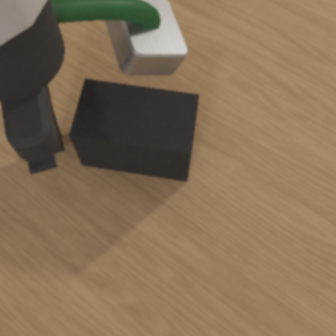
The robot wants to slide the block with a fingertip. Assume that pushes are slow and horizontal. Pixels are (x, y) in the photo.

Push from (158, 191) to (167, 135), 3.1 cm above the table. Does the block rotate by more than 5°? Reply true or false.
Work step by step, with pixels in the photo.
In the photo, it goes mostly up.
The center of mass is at (137, 131).
The push's line passes right of the center of mass.
Pushing up, right of the center of mass, turns it counterclockwise.
Answer: true
